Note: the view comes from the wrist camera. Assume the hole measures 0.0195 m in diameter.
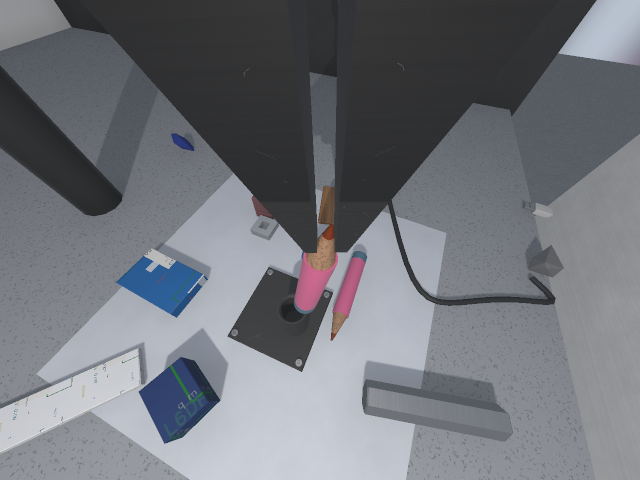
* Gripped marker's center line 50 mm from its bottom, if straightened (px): [303, 274]
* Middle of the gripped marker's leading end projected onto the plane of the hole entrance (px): [305, 309]
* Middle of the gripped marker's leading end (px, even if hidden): [304, 302]

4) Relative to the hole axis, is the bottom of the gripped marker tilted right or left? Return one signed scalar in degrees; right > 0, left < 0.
-6.8

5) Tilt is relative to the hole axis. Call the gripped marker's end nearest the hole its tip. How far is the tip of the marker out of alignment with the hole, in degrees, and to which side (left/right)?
6.8 degrees, left

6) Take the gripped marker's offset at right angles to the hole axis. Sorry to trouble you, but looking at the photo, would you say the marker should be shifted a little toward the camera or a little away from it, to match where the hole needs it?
away

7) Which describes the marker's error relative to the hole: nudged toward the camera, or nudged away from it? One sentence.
It's nudged toward the camera.
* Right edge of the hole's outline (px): [304, 306]
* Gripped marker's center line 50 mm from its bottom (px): [314, 276]
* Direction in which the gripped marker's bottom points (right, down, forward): [-0.16, 0.52, 0.84]
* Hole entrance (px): [292, 308]

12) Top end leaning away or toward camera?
toward

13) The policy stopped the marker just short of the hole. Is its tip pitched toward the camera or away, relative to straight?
Its tip is pitched away from the camera.
